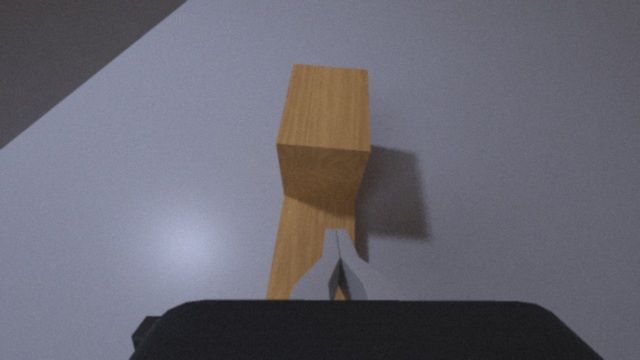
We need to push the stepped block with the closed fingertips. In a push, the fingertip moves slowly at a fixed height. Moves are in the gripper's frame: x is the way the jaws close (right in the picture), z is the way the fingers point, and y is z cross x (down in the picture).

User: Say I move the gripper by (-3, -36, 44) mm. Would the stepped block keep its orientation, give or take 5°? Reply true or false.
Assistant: true

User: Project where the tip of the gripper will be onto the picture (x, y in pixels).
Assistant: (325, 138)

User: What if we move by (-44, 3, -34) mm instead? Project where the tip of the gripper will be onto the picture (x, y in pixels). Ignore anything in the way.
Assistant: (187, 316)
